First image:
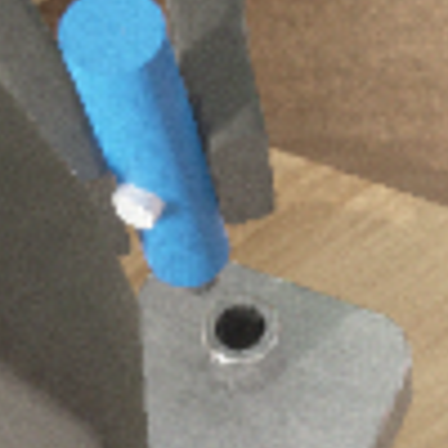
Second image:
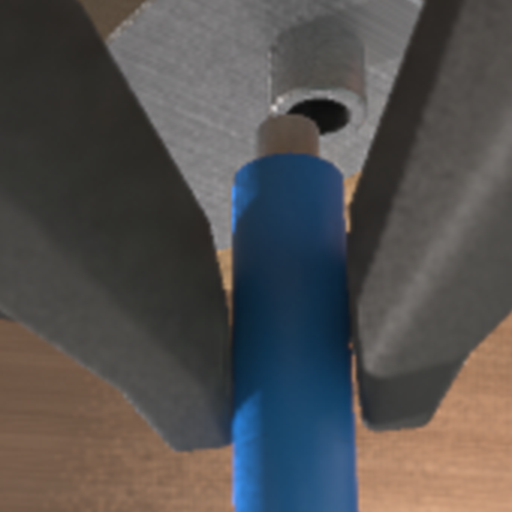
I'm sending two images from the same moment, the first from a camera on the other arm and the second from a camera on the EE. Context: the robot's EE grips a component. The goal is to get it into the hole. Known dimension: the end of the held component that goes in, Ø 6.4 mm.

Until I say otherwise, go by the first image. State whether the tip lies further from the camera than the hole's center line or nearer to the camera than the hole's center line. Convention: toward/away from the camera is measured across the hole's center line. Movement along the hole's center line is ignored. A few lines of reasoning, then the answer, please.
The first image: tip at [197, 275], hole at [240, 327]
The second image: tip at [287, 130], hole at [318, 117]
Let g be the gap along the axis, d the offset away from the first image's camera, and s the offset to the right in the first image
s ≈ -3.4 mm
In the first image it looks 8.2 mm out along the axis: 0.49 g + 0.87 d + 0.01 s = 8.2
In the second image it looks 1.3 mm out along the axis: 0.82 g - 0.58 d + 0.02 s = 1.3
Solving: g = 6.0 mm, d = 6.1 mm
So: further
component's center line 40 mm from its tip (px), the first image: [130, 85]
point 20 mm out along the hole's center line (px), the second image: [324, 278]
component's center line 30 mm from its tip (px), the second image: [293, 408]
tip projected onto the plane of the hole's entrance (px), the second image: [286, 84]
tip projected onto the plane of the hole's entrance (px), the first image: [204, 297]
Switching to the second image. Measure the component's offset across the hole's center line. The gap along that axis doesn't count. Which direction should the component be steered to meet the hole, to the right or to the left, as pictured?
It should be steered to the right.
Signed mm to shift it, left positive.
-3.3 mm
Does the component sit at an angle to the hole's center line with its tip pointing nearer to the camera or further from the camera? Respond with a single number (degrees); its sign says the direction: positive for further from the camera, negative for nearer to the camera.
0
